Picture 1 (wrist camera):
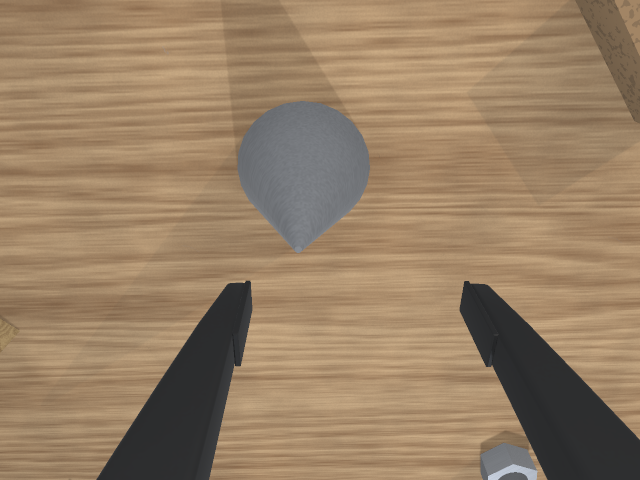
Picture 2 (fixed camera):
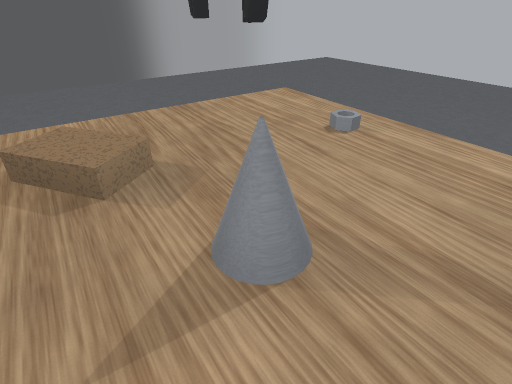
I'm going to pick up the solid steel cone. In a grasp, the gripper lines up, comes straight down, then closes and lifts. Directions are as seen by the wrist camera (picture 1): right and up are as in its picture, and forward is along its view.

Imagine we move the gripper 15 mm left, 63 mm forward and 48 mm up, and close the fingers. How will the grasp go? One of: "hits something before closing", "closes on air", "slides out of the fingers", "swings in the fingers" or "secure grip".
closes on air

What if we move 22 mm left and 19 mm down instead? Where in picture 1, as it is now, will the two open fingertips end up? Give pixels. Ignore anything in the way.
[158, 375] and [368, 375]
